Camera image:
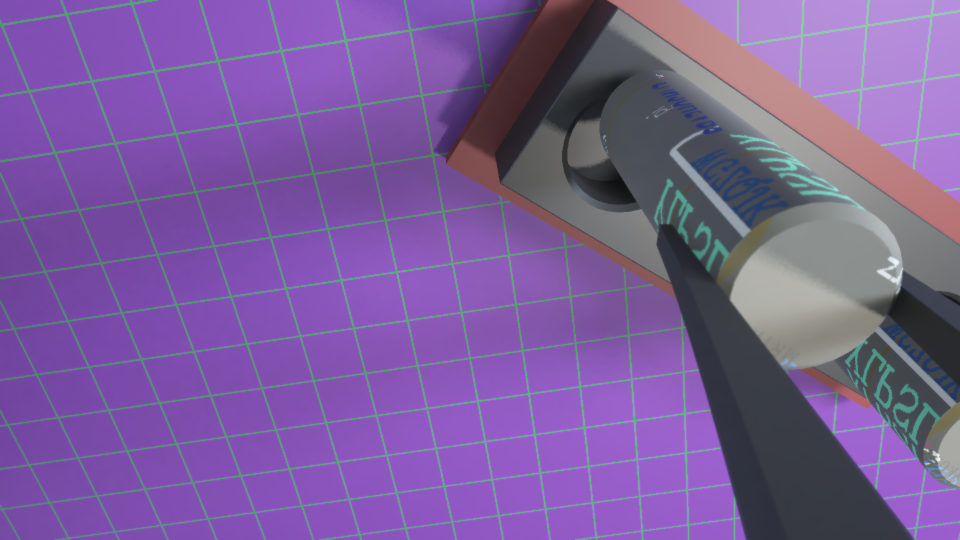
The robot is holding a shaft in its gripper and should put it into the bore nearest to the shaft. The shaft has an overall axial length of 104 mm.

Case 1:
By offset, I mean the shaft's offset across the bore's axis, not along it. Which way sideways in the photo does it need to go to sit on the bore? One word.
left
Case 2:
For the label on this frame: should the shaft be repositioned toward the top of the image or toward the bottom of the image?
Bottom
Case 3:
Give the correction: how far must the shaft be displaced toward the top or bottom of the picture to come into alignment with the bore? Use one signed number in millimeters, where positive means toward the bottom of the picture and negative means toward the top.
+11 mm
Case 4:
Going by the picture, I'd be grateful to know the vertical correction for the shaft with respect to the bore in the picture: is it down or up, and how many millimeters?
Down, 11 mm
